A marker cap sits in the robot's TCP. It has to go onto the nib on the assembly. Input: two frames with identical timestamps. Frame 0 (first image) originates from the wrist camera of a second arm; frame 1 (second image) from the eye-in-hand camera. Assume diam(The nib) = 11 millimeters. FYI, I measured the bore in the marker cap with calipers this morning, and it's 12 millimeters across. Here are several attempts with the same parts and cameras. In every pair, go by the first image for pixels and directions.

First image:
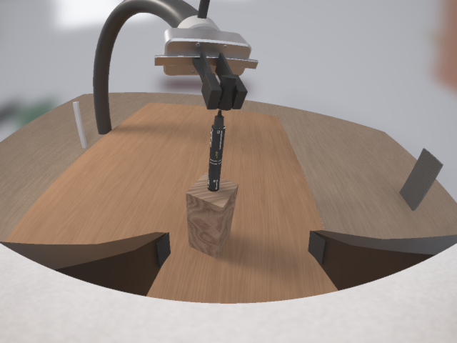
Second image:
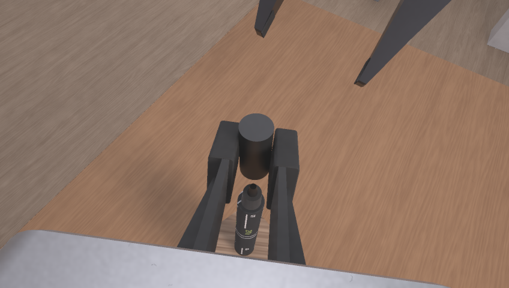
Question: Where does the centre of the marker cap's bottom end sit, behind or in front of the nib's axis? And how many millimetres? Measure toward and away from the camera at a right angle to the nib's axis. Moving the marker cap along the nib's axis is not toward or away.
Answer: 7.4 mm in front
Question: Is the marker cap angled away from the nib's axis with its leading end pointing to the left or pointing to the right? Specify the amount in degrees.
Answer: 3.4 degrees left
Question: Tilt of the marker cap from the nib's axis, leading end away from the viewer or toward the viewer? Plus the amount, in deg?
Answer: 0.8 degrees away
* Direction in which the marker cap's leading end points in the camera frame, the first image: [-0.16, 0.80, 0.58]

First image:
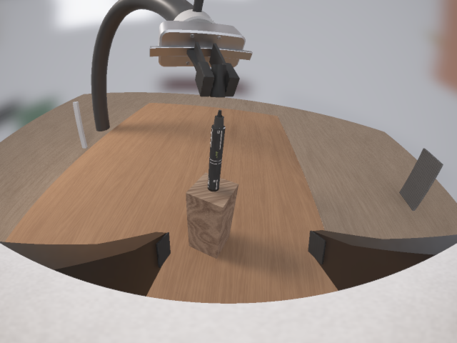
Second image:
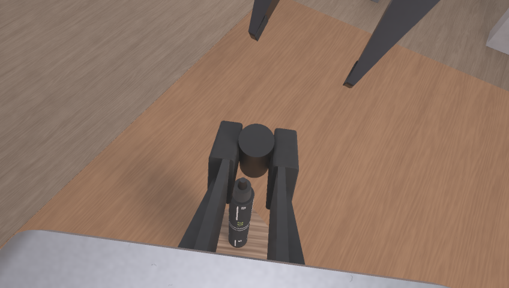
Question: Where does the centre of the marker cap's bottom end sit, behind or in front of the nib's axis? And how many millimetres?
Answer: 3.9 mm in front
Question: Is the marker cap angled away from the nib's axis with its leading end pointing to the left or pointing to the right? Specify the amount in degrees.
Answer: 3.4 degrees right
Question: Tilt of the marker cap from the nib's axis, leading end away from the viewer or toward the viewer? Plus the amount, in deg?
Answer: 11.6 degrees toward
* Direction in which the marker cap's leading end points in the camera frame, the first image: [-0.04, 0.92, 0.40]

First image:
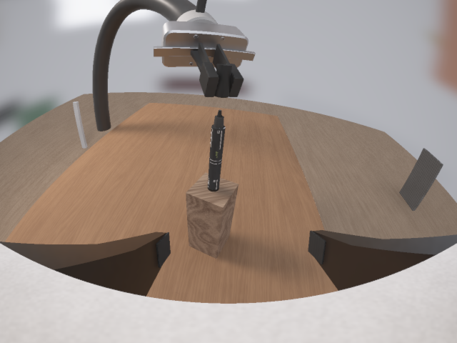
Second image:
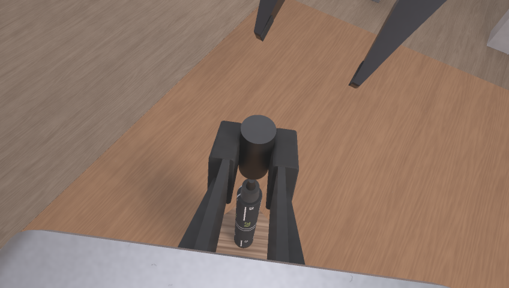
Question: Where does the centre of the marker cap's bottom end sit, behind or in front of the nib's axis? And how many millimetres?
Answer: 0.0 mm
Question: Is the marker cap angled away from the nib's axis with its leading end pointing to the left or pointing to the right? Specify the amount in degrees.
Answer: 0.0 degrees
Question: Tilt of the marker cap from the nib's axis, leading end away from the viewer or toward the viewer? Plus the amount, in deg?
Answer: 0.0 degrees
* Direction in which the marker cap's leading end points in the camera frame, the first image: [-0.11, 0.82, 0.57]

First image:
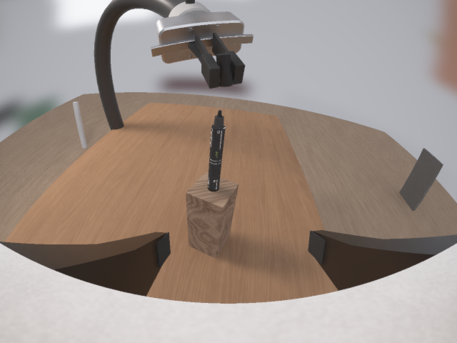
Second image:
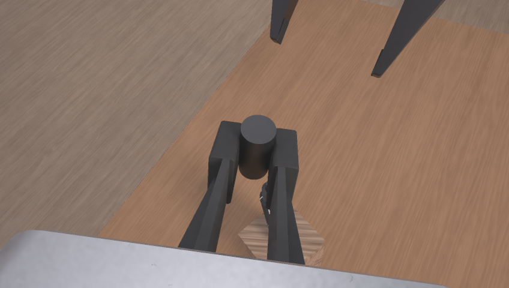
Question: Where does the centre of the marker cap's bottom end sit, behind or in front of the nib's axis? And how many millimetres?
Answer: 5.1 mm behind
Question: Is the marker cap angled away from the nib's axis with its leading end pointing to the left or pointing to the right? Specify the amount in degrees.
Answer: 9.7 degrees right
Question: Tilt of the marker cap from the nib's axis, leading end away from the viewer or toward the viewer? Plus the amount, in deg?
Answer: 5.9 degrees away
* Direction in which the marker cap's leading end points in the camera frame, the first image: [0.06, 0.76, 0.65]
